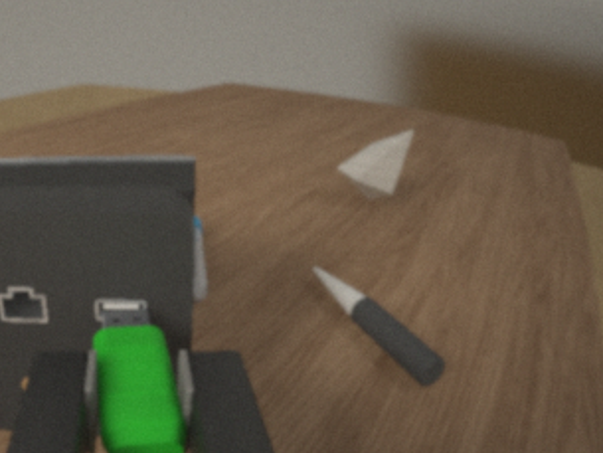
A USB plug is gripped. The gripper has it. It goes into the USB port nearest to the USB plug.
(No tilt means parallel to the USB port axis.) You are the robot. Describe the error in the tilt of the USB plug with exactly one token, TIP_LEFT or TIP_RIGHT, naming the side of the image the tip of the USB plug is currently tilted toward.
TIP_LEFT
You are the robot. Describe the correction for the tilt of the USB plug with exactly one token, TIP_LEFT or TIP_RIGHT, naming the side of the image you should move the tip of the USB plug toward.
TIP_RIGHT
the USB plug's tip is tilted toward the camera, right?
no
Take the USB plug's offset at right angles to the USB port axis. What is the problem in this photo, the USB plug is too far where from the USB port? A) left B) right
B
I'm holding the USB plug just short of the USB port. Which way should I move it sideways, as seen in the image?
Left.
